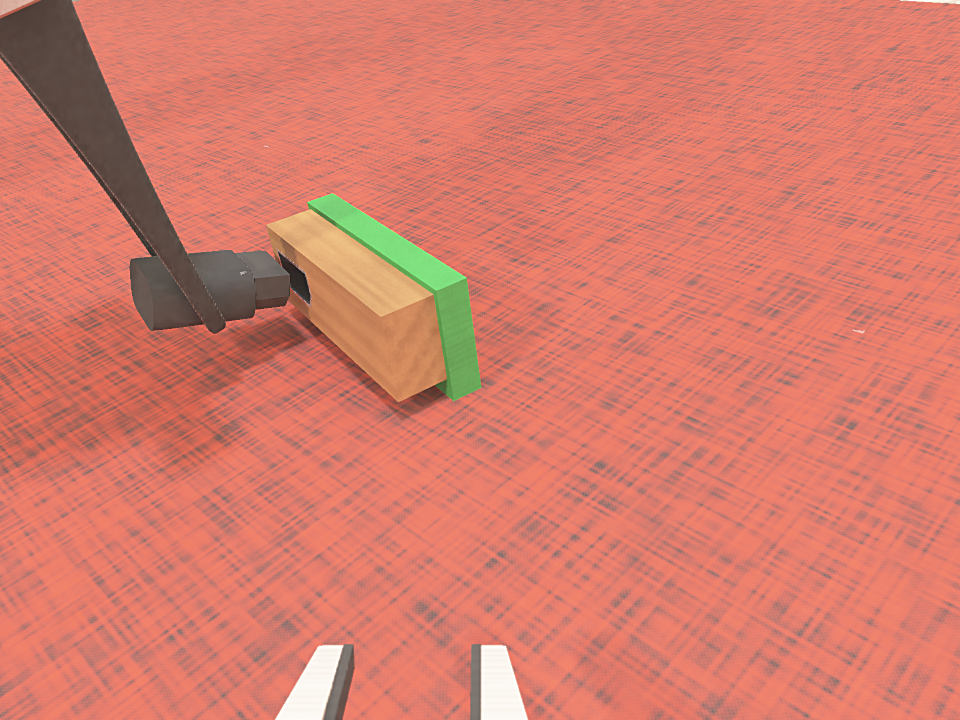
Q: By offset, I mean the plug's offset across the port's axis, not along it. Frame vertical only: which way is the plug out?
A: Toward the top
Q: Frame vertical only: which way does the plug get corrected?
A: Toward the bottom
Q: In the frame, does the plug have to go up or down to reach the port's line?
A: It has to go down in the frame.
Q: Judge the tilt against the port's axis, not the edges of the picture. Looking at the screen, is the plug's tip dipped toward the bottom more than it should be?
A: Yes
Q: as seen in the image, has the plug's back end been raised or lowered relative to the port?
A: it's been raised.
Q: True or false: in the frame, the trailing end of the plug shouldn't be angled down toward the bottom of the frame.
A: False
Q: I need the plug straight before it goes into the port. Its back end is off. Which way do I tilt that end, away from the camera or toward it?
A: Away from the camera.
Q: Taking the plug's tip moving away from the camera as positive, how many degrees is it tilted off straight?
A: 6.5°
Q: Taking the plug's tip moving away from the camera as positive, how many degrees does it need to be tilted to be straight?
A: -6.5°
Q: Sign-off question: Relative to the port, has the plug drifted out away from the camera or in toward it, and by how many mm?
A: Out away from the camera, 4.3 mm
